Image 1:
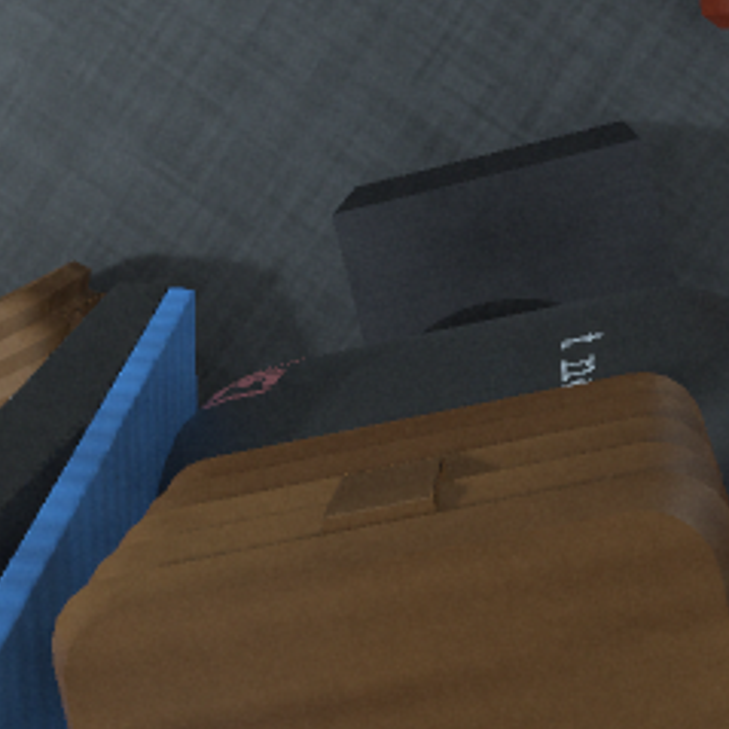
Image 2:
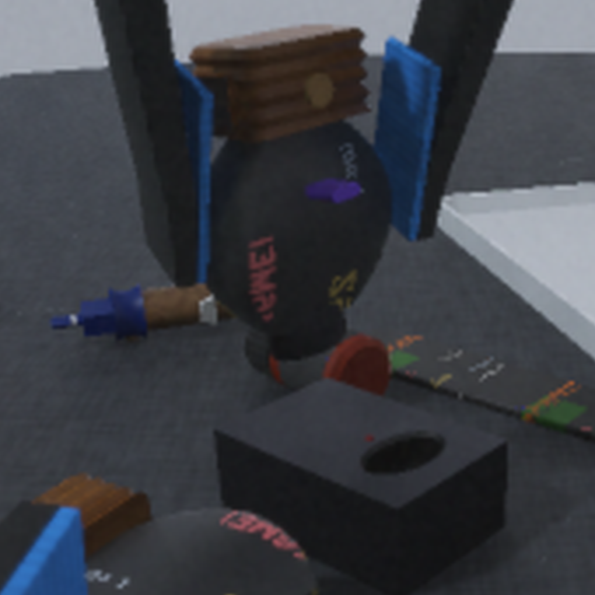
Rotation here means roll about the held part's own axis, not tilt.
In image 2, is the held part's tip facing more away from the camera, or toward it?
away

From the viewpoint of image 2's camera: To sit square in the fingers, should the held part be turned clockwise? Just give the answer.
yes

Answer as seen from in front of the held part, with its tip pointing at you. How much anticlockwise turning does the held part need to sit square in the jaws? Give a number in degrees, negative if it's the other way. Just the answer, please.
17

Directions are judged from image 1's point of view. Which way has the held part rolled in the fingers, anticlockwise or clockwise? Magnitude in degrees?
17° anticlockwise

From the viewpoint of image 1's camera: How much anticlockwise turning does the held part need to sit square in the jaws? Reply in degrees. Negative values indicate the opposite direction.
-17
